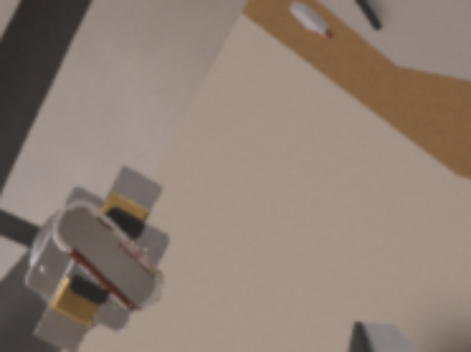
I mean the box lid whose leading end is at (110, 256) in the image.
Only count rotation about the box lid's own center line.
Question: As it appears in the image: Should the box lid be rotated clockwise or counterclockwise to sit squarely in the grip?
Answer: counterclockwise
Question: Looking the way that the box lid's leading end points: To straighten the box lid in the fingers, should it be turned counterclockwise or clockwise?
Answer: clockwise
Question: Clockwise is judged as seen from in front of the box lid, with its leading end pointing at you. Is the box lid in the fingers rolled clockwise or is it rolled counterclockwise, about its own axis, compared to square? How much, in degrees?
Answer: clockwise, 16 deg
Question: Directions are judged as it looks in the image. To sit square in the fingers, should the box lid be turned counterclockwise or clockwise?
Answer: counterclockwise
